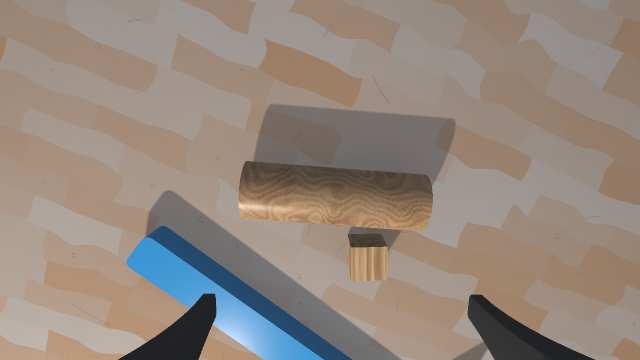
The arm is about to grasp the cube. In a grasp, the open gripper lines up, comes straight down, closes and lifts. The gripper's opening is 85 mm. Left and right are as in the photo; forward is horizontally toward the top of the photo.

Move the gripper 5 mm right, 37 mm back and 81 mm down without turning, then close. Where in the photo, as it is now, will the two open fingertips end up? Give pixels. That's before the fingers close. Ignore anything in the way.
(267, 283) and (409, 283)

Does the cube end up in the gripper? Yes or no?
No
